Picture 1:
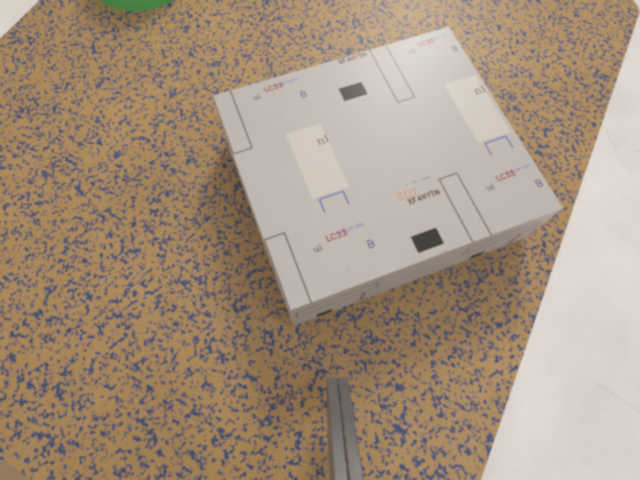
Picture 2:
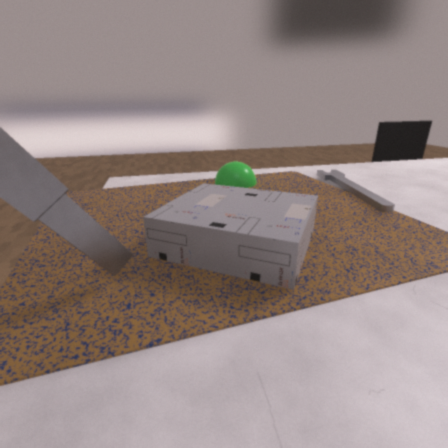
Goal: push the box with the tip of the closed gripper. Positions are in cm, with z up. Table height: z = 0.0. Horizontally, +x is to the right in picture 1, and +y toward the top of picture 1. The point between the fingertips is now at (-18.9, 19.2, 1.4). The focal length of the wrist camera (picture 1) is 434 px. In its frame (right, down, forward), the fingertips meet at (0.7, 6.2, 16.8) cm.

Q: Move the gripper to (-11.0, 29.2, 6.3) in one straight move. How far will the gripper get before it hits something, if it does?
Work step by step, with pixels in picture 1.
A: Path of the gripper's tip: (336, 398) to (556, 105)
Height above the table: 1.4 cm to 6.3 cm
Nothing is in the way.
Answer: All the way

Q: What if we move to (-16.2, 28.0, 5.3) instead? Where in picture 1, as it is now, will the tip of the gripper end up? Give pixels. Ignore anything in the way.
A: (411, 149)
